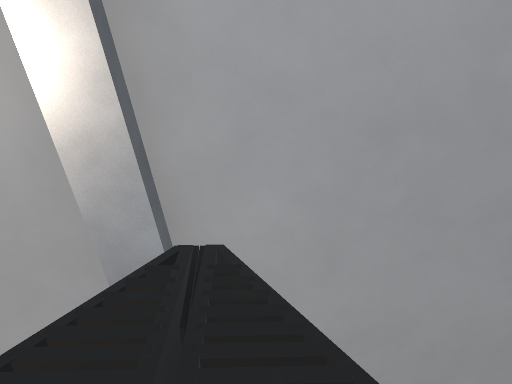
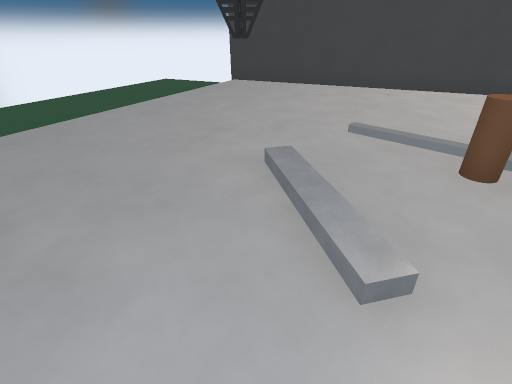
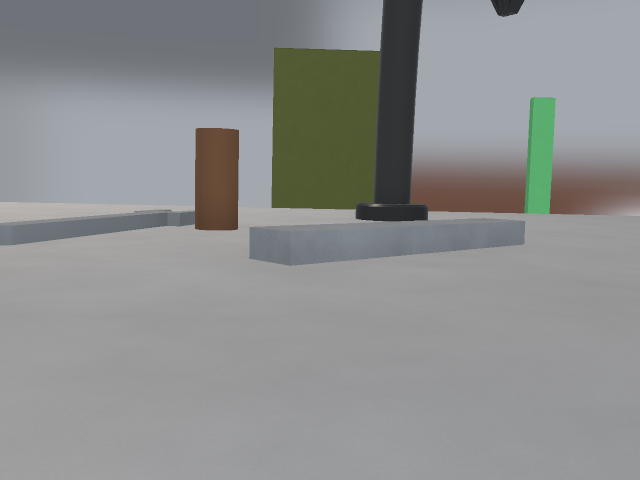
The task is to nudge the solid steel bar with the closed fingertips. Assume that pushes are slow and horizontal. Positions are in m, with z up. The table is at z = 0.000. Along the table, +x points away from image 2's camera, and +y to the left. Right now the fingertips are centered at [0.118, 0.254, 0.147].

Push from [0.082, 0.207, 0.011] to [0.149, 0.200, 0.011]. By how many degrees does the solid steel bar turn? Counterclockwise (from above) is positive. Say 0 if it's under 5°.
0
